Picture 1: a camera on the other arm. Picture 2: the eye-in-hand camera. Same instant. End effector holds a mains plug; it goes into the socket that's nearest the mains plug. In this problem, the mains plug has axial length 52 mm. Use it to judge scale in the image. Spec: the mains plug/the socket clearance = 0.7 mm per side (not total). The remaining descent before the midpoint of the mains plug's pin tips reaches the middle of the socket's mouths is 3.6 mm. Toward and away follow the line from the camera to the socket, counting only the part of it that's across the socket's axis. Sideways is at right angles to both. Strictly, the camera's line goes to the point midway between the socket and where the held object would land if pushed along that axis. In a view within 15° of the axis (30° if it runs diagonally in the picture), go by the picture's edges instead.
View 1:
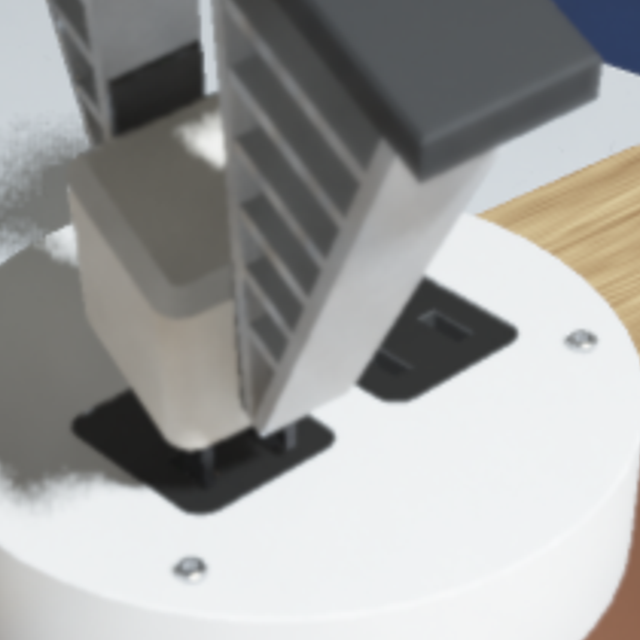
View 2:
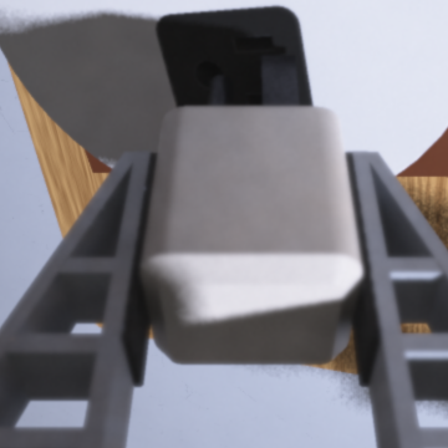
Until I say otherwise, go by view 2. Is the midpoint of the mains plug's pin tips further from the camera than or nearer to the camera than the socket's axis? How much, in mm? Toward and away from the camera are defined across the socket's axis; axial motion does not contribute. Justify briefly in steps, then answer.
View 2: tip at (251, 82), socket at (235, 74)
View 1: tip at (221, 426), socket at (202, 431)
Let g be the gap along the axis, d the offset away from view 2's camera, and s the offset to the right in view 2
s ≈ 3.7 mm
In view 2 it looks -0.3 mm out along the axis: 0.54 g + 0.84 d - 0.02 s = -0.3
In view 1 it looks 0.6 mm out along the axis: 0.79 g - 0.01 d - 0.61 s = 0.6
Solving: g = 3.6 mm, d = -2.6 mm
Answer: Nearer, 2.6 mm
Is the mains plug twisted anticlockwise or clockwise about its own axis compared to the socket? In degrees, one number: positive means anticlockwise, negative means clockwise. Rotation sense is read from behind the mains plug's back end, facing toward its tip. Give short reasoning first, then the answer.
Across its tip, its midline runs from (209, 82) to (293, 82)
Matched to the socket, that would run from (211, 89) to (292, 75)
So it's rolled about 13° clockwise
Answer: -13
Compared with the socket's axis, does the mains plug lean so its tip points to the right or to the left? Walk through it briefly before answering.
Tip at (251, 82)
50 mm back along its center line: (251, 311)
If it were straight, that would be at (147, 257)
The difference has a component of 119.4 px to the right
At about 7.27 px/mm, that's 119.4 / 7.27 = 16.4 mm
Its back end leans asin(16.4 / 50) = 19° that way, so its tip points to the left
Answer: Left
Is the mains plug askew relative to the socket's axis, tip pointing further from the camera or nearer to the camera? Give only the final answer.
Nearer
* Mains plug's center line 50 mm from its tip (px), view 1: (204, 199)
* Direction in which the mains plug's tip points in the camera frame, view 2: [0.00, -0.67, 0.74]
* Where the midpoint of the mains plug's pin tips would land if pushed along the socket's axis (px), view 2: (256, 74)
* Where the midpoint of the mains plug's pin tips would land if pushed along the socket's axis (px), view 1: (222, 446)
